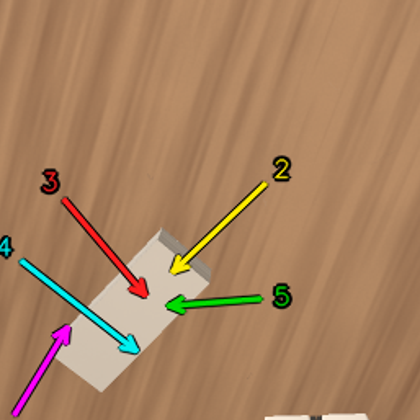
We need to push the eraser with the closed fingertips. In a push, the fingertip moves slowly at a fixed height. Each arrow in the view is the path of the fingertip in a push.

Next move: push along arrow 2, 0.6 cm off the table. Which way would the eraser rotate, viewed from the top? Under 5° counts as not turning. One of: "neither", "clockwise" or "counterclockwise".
neither
